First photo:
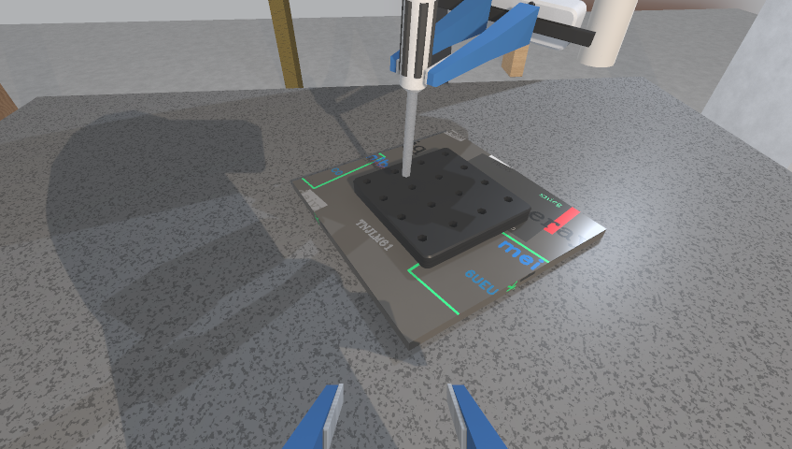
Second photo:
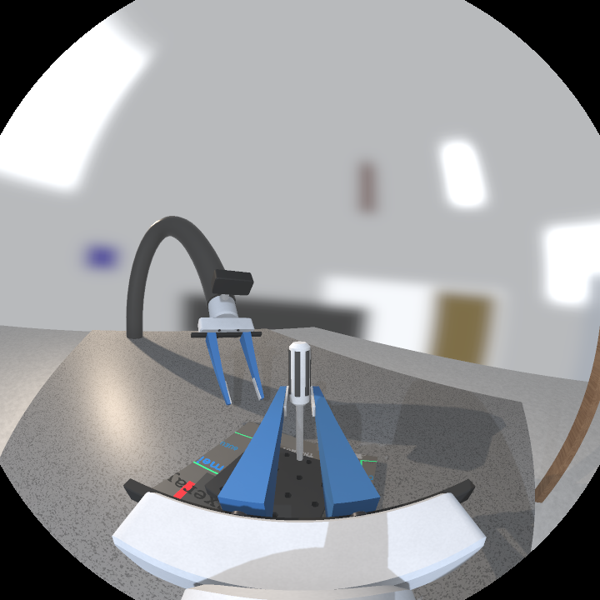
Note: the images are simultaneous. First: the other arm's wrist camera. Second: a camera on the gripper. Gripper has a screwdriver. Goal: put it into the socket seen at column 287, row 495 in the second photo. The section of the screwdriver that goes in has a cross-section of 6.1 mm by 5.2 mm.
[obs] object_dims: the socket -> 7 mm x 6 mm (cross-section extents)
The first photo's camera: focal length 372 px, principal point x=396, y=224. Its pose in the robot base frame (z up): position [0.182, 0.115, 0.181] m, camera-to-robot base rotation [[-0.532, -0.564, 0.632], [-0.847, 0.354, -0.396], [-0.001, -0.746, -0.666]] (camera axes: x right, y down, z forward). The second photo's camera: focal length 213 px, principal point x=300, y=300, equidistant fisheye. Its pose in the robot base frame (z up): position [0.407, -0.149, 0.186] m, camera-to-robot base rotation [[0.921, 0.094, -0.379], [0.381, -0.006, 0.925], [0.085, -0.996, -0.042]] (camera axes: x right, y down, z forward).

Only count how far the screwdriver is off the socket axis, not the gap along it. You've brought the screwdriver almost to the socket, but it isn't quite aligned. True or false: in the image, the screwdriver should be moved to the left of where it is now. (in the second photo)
True
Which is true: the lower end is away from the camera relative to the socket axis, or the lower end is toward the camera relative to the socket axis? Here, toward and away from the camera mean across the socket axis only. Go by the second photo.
away
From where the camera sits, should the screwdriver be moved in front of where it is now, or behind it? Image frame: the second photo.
in front
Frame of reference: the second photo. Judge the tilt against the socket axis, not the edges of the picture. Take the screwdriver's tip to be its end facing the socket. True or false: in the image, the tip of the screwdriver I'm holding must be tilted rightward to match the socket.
False
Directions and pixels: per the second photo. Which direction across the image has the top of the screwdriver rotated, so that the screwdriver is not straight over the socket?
Left
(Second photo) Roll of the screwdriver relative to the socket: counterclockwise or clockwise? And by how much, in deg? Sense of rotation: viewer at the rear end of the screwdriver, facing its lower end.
Unclear from this view: probably between 20° clockwise and 21° counterclockwise. A closer look or another angle would help.
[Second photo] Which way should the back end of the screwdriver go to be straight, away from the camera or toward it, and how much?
Toward the camera, 2 degrees.
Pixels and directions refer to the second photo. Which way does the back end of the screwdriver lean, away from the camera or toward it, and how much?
Away from the camera, 2 degrees.
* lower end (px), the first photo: x=405, y=174
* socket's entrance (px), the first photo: x=439, y=176
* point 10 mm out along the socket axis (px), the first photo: x=440, y=165
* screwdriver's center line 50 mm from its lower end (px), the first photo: x=411, y=109
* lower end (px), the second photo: x=299, y=459
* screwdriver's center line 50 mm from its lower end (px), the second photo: x=299, y=416
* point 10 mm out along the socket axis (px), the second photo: x=288, y=489
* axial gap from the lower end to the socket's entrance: 16.7 mm
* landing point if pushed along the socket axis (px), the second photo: x=298, y=470
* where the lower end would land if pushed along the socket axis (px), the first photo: x=405, y=194
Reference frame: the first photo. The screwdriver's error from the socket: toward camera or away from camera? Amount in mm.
Toward camera, 24.1 mm.
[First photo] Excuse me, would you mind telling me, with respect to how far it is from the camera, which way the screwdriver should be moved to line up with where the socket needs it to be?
Farther from the camera
